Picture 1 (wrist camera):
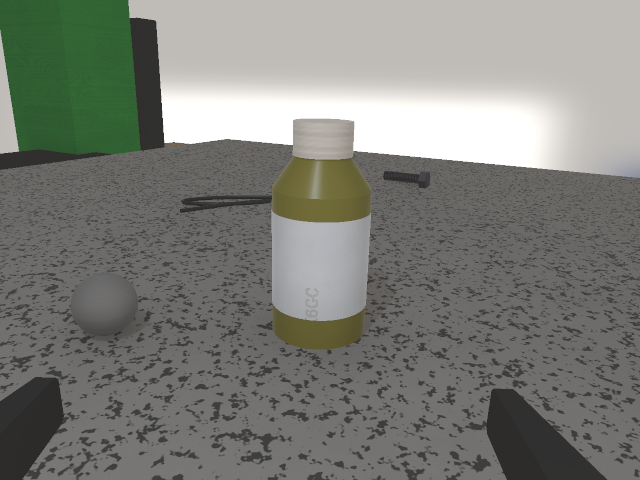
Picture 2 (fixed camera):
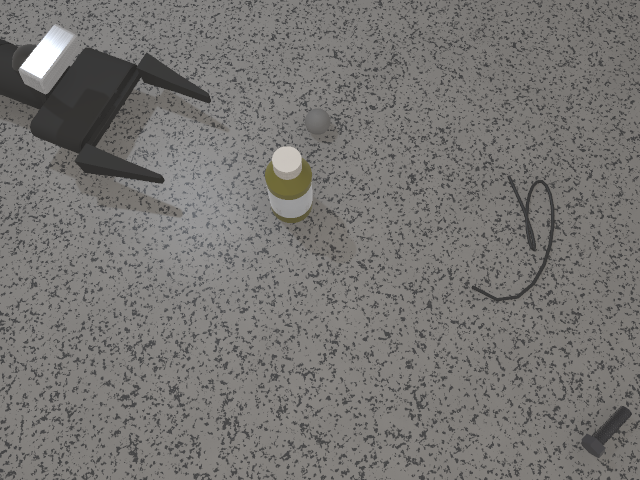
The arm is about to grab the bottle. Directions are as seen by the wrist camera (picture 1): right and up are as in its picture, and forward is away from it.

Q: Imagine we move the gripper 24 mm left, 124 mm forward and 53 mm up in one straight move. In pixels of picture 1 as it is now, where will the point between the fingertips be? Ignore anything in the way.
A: (249, 214)

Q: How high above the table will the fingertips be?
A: 57 mm

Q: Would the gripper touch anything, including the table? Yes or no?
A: Yes

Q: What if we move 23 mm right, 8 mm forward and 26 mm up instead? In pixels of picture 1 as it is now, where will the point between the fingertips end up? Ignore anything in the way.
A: (363, 293)

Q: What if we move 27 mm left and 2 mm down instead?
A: (164, 412)

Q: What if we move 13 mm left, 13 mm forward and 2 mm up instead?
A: (231, 379)

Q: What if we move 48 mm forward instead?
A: (287, 358)

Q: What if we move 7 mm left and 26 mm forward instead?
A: (260, 375)

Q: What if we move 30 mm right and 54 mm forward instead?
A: (373, 354)

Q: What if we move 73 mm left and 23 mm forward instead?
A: (31, 378)
